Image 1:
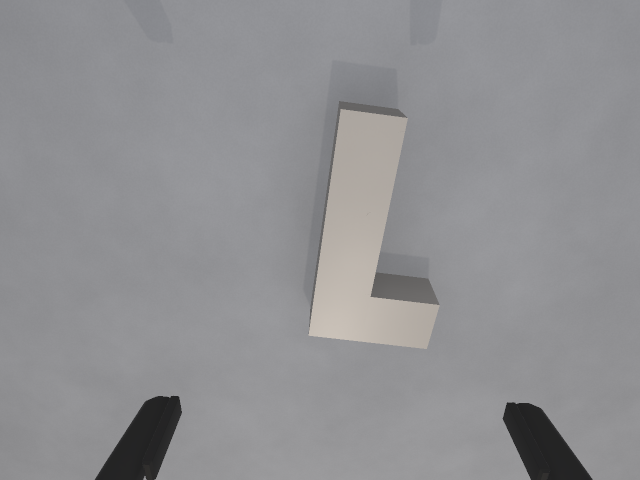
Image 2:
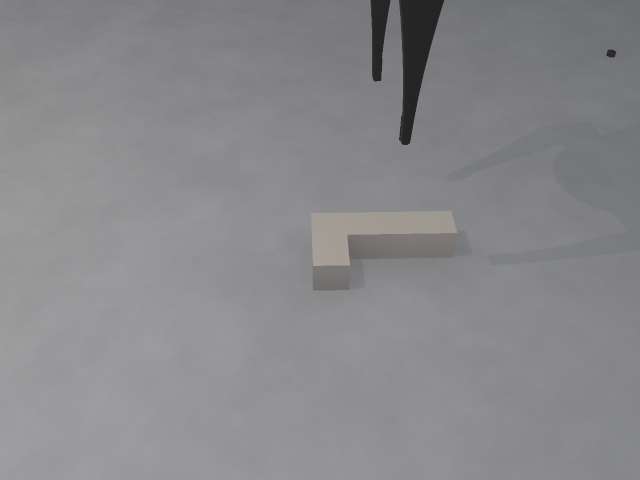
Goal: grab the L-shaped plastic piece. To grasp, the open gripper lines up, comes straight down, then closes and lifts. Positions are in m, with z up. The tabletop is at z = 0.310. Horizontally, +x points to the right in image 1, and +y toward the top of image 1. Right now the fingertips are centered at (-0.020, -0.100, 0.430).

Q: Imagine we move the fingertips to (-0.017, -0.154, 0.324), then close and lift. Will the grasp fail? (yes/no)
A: yes

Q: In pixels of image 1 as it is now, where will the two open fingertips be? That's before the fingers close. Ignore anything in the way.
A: (264, 323) and (413, 325)

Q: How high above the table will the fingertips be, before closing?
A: 0.014 m
